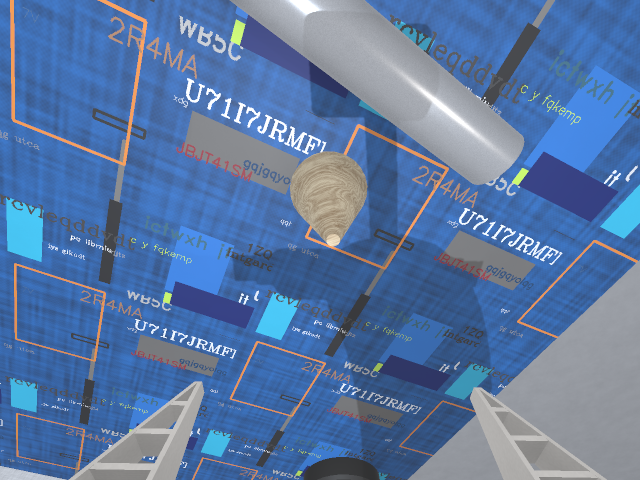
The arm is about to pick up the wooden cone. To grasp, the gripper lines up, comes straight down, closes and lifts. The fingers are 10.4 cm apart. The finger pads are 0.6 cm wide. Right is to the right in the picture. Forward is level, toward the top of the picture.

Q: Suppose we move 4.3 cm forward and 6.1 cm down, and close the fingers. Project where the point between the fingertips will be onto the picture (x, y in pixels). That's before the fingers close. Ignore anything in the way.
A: (334, 226)

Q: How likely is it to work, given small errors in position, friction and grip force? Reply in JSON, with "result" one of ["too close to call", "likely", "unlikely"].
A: {"result": "likely"}
